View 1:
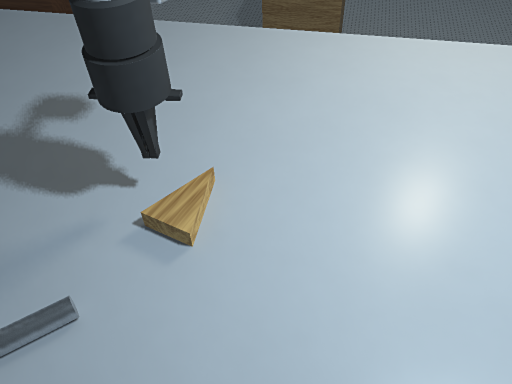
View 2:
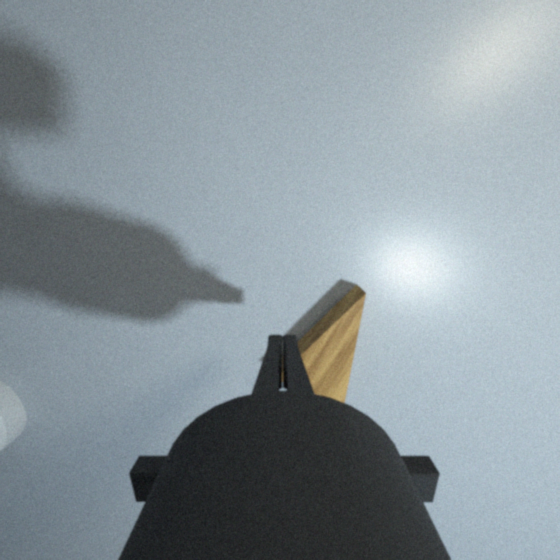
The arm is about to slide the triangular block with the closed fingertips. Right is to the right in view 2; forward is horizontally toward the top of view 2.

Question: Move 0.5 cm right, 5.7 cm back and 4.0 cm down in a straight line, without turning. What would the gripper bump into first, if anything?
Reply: The triangular block
